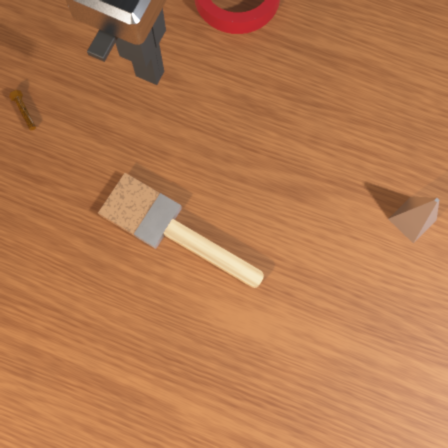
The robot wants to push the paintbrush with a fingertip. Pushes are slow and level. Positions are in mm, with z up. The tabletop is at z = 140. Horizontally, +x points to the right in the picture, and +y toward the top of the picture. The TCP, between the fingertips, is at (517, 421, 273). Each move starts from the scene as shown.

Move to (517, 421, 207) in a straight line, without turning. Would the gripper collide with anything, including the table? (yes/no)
no

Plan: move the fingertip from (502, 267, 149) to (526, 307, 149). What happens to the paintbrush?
It slides along with almost no turn.

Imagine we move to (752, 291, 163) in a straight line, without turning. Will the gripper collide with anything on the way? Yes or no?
No

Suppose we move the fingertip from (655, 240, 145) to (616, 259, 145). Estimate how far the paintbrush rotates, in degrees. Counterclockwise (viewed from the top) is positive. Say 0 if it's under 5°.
0

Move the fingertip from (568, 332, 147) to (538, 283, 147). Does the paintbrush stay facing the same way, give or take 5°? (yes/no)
no

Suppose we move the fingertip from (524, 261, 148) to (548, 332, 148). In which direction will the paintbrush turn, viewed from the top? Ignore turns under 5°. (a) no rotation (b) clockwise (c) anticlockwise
c

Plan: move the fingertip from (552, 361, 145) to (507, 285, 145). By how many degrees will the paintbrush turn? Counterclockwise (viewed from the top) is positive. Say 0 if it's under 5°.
27

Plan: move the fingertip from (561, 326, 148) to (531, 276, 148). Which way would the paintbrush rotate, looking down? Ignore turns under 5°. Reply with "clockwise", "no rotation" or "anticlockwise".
clockwise

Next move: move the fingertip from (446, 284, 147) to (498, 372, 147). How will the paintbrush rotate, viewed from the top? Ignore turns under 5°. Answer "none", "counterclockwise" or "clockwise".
clockwise

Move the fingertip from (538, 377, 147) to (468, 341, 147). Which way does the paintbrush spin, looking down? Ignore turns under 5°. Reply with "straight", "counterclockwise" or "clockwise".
counterclockwise

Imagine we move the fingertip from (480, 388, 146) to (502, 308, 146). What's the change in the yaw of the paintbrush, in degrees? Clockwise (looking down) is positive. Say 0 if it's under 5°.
-24

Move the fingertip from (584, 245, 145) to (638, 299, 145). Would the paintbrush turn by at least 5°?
Yes.
